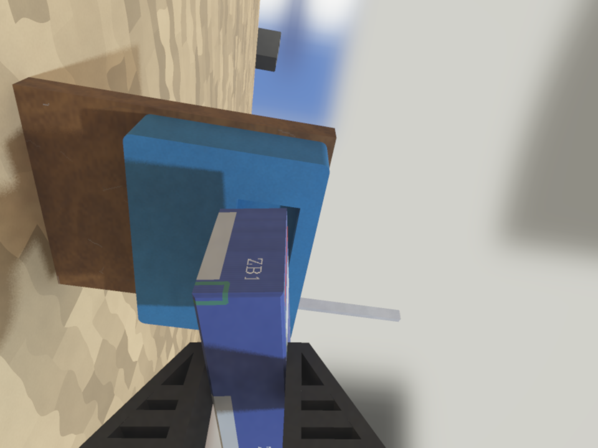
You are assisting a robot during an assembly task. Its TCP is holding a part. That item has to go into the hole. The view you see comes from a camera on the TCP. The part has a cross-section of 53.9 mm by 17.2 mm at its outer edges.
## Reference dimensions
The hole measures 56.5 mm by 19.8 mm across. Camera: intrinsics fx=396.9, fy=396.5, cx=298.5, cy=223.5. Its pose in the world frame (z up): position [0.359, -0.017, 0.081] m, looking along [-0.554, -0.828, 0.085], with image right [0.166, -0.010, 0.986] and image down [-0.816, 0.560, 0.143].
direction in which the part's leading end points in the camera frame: [-0.01, -0.51, 0.86]
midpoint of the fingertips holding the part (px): [251, 359]

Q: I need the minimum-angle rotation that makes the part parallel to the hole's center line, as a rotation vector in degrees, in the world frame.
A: [-1, 0, 3]
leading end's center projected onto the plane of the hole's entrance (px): [264, 249]
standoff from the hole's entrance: 18.6 mm
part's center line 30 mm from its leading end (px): [249, 373]

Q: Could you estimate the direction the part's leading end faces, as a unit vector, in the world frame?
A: [-0.06, -1.00, -0.01]
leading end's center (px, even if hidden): [259, 287]

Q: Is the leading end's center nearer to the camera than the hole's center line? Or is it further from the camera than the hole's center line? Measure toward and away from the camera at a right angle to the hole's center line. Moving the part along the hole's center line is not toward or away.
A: nearer

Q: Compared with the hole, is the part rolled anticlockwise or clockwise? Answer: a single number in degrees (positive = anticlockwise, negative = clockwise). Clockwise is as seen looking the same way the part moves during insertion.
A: +10

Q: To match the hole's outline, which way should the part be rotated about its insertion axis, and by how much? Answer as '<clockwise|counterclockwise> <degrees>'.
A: clockwise 10
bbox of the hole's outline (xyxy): [224, 198, 300, 330]
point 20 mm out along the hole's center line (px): [252, 315]
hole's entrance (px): [258, 272]

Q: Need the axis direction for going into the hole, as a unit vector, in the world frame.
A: [0.00, -1.00, 0.00]

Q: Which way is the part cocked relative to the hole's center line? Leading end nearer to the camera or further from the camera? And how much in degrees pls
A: further, 3°

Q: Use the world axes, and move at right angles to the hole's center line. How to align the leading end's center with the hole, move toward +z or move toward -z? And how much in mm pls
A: -z, 1.0 mm

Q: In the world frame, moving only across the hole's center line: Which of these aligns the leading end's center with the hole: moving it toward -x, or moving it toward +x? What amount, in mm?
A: -x, 10.5 mm
